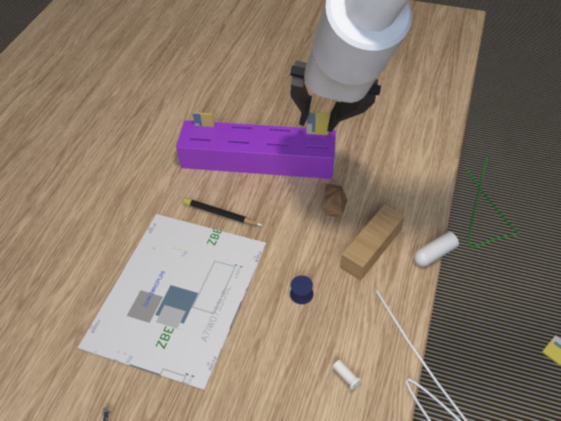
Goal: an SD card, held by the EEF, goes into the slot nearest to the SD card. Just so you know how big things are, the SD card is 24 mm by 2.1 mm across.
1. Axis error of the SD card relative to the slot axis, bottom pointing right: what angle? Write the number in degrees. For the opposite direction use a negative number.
0.3

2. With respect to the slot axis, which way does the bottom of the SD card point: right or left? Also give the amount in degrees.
Right, 0.3°

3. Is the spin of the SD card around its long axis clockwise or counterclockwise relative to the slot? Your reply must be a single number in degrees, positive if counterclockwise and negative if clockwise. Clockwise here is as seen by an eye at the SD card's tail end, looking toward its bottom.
0.0

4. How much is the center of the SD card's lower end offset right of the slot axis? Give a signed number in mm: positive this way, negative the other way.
0.0
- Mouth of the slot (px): (317, 147)
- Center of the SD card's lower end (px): (317, 133)
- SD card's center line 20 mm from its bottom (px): (317, 120)
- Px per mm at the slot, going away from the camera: 0.6
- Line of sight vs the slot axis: 44.2°
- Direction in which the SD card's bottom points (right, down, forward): [0.04, 0.62, 0.79]
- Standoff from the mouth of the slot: 22.1 mm
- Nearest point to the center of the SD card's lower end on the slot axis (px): (317, 133)
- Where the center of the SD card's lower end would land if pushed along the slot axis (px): (317, 147)
